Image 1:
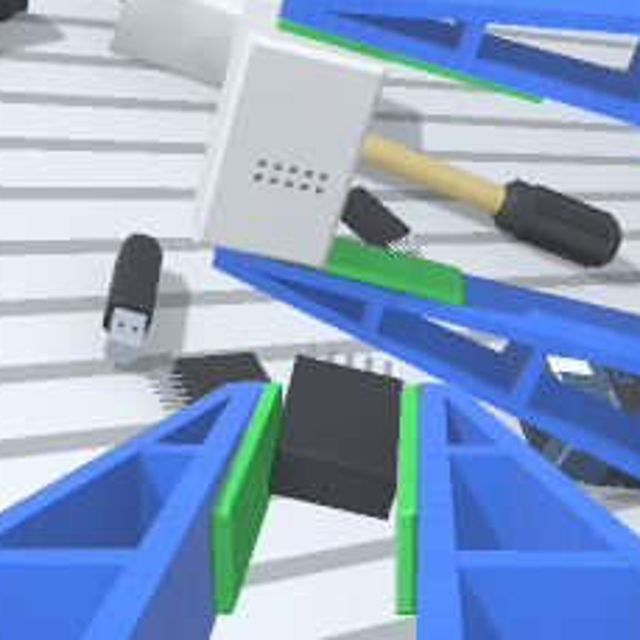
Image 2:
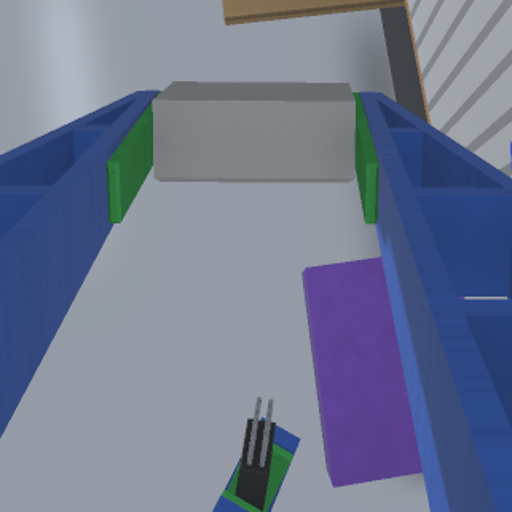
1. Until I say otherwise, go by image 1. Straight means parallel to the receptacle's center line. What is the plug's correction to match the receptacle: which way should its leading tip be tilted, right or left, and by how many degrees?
Left, 6 degrees
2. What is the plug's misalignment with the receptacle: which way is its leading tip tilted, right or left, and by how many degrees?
Right, 6 degrees
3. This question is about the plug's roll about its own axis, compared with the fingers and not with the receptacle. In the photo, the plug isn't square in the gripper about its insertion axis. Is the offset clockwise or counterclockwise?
Clockwise
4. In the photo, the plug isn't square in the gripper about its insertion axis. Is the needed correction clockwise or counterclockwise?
Counterclockwise
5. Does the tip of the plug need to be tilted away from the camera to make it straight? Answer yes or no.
no
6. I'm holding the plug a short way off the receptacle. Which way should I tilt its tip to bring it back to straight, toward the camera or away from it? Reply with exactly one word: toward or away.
toward
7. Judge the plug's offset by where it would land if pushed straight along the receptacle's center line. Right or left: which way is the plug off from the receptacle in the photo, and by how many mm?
Right, 5 mm
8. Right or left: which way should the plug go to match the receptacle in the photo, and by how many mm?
Left, 5 mm
